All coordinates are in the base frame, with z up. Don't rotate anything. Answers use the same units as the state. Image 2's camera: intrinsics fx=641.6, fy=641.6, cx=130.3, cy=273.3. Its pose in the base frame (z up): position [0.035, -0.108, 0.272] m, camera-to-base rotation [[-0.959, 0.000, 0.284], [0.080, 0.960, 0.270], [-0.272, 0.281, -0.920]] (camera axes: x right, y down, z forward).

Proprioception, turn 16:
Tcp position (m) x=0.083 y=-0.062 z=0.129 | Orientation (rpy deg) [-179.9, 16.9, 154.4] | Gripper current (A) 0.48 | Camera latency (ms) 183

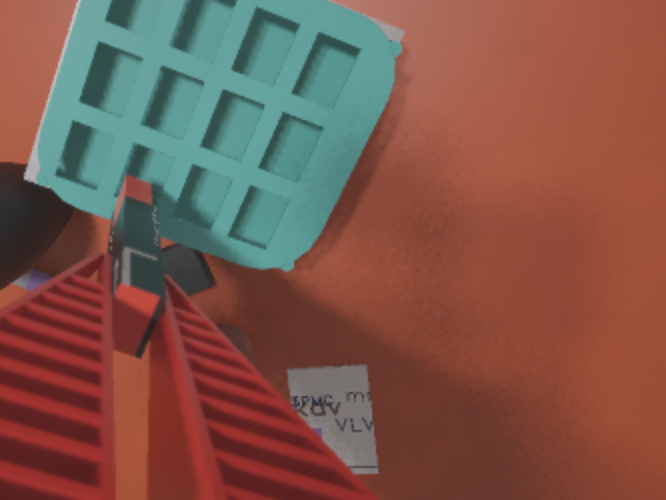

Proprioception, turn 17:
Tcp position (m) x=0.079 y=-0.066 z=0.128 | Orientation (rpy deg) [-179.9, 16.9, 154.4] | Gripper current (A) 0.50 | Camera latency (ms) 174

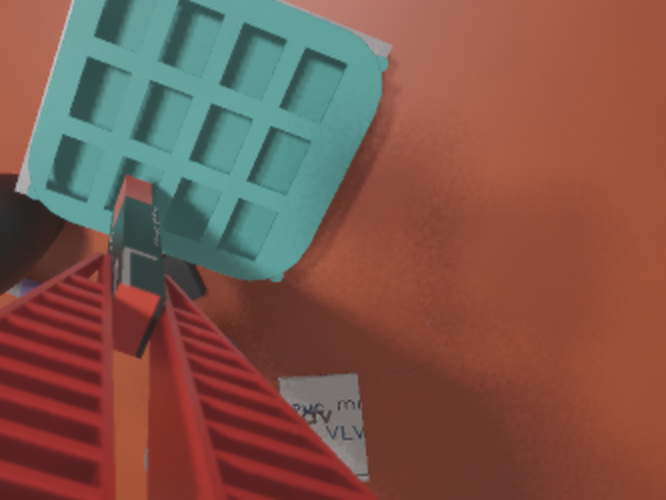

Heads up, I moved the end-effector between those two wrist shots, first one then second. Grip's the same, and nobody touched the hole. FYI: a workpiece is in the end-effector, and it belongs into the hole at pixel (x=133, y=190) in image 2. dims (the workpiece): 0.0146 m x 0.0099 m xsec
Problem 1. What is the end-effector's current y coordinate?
-0.066

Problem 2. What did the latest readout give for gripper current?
0.50 A

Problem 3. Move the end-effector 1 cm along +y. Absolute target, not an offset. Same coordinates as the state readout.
x=0.079 y=-0.056 z=0.128

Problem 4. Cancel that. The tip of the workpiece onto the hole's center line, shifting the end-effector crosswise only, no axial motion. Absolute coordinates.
x=0.079 y=-0.068 z=0.128

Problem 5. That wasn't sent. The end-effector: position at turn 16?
x=0.083 y=-0.062 z=0.129
